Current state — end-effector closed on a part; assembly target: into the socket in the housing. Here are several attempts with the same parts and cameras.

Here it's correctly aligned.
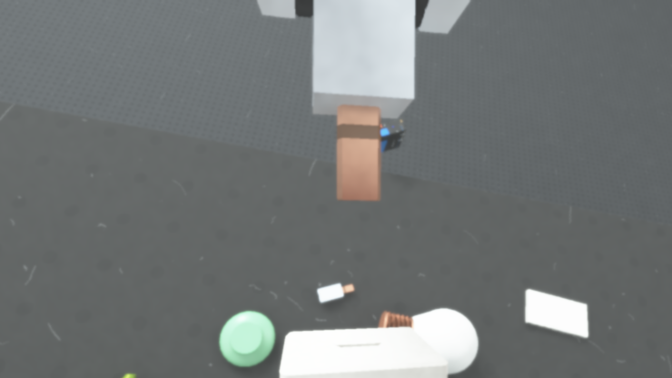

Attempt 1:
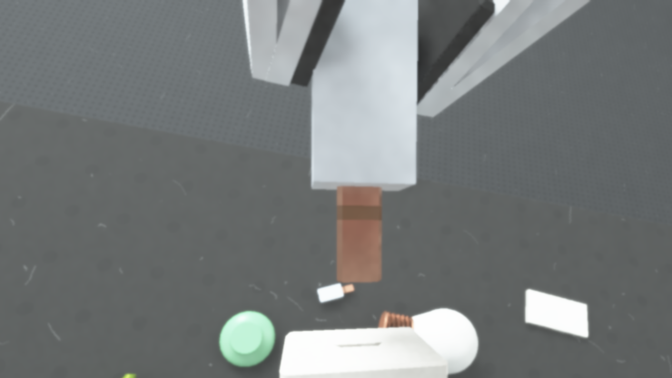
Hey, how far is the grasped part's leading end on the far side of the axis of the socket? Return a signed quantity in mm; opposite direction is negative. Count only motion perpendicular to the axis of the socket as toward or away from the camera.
-1.4
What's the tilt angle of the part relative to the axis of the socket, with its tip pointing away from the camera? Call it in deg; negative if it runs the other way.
0
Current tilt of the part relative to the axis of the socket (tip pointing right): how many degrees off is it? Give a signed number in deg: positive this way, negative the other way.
0
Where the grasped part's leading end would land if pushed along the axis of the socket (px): [359, 348]

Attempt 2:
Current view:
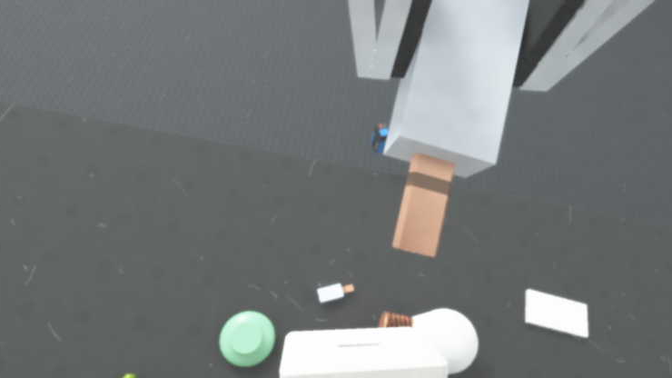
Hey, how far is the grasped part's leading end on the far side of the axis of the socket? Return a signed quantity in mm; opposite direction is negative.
-2.1
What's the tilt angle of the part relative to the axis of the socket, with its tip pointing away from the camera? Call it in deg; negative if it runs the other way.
-7
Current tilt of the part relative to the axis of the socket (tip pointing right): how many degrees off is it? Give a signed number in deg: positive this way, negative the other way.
-12
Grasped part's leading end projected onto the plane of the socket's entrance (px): [414, 352]

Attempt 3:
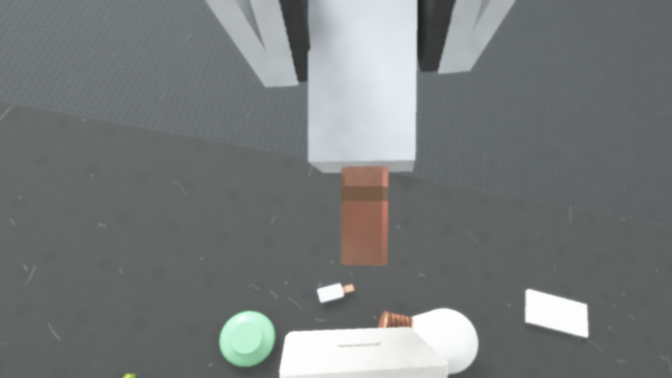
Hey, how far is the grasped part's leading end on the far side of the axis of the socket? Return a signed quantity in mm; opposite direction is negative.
-2.5
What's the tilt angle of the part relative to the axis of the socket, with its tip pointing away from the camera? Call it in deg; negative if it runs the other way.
0
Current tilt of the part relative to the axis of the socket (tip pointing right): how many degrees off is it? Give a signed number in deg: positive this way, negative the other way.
0
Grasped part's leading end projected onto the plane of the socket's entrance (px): [363, 352]

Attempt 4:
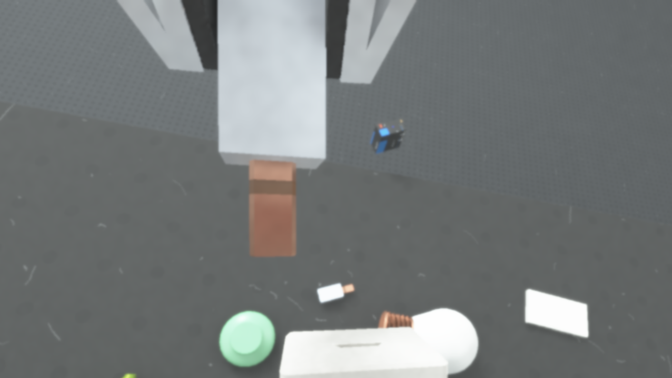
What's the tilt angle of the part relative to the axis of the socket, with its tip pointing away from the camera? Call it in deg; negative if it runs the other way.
0
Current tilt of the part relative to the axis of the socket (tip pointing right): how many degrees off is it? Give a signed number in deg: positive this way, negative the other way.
0
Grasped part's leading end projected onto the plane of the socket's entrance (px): [273, 347]

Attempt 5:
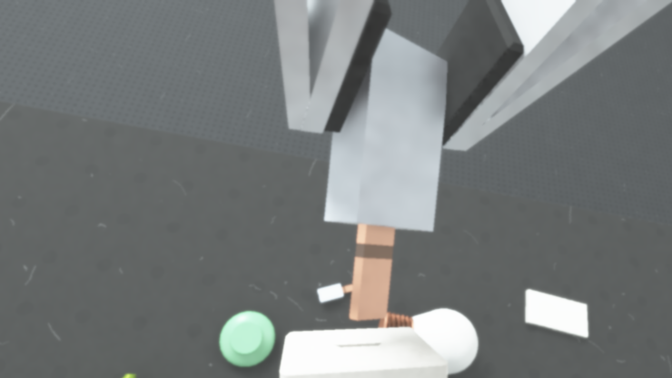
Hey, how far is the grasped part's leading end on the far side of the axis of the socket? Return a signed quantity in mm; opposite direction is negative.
-0.7
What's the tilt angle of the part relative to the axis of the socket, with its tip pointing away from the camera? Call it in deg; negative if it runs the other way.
-1
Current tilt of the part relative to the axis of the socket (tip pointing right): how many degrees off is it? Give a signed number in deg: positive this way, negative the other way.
-5
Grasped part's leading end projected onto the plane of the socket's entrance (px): [369, 346]

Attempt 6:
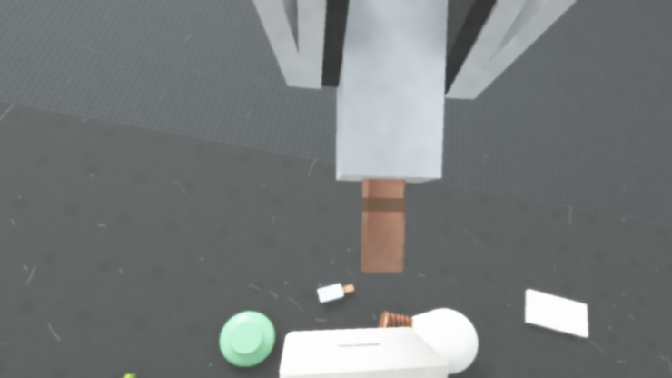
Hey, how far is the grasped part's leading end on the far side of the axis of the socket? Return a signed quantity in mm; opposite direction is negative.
0.3
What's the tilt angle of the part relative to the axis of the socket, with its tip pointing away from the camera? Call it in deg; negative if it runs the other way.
3
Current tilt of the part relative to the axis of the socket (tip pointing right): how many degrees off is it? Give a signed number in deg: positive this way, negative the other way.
-1
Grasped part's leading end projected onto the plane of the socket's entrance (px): [382, 344]

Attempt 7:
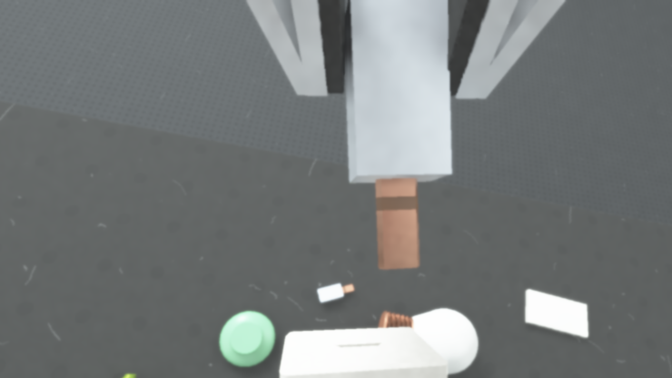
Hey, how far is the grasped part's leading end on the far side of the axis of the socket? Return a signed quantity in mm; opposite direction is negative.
1.7
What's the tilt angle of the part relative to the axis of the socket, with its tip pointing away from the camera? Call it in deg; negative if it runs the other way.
1
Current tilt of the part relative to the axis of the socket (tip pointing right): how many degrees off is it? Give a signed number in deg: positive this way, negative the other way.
2
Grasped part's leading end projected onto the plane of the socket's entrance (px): [399, 341]
